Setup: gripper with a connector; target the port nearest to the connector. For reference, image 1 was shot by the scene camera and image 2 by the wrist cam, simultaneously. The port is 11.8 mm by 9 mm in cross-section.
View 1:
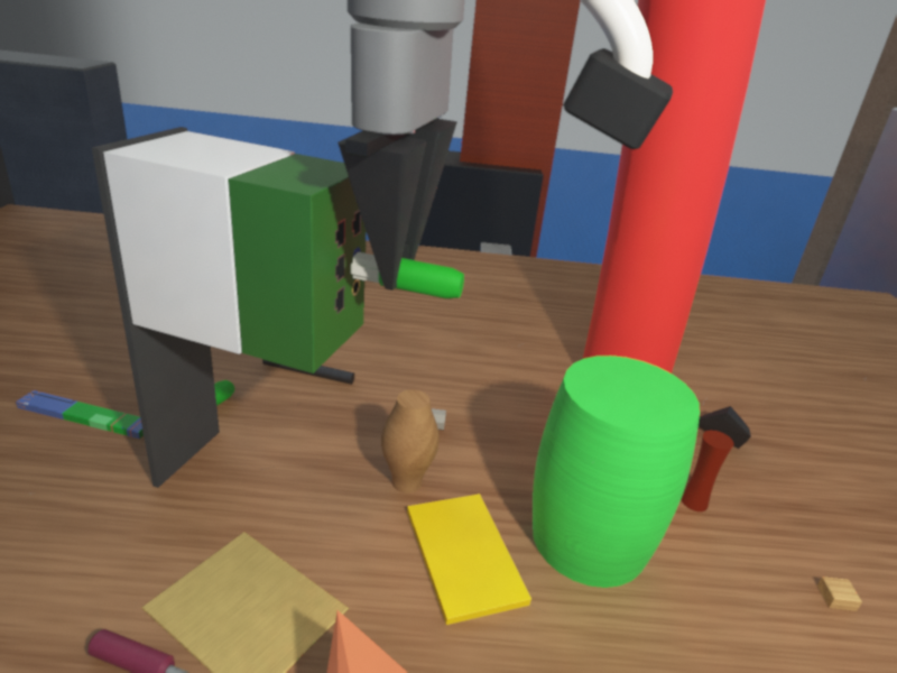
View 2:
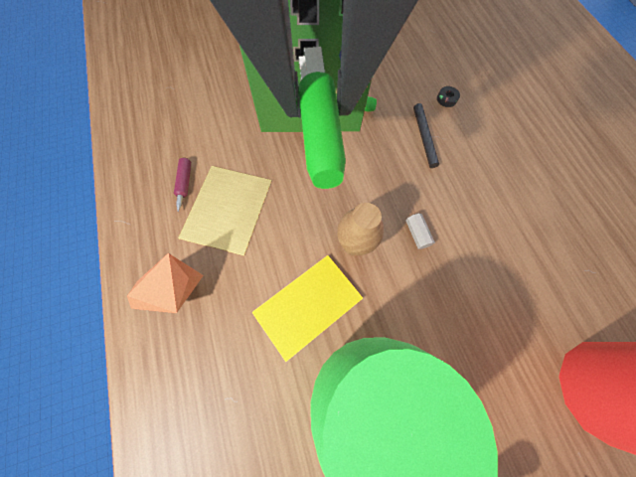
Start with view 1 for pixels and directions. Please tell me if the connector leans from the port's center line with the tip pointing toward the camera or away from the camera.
toward

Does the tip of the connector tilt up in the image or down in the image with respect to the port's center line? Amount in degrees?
down, 2°

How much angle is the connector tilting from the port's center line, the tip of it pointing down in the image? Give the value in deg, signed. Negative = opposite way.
2
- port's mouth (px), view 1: [340, 267]
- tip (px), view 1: [355, 264]
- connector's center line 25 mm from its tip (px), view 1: [401, 274]
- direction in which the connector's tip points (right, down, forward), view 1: [-0.97, -0.20, 0.17]
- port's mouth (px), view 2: [308, 54]
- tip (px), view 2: [313, 60]
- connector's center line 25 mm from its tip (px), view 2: [319, 108]
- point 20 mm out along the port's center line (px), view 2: [308, 90]
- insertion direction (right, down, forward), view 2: [-0.02, -0.94, 0.34]
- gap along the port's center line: 7 mm
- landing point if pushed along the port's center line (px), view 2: [312, 48]
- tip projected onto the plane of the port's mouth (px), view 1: [342, 261]
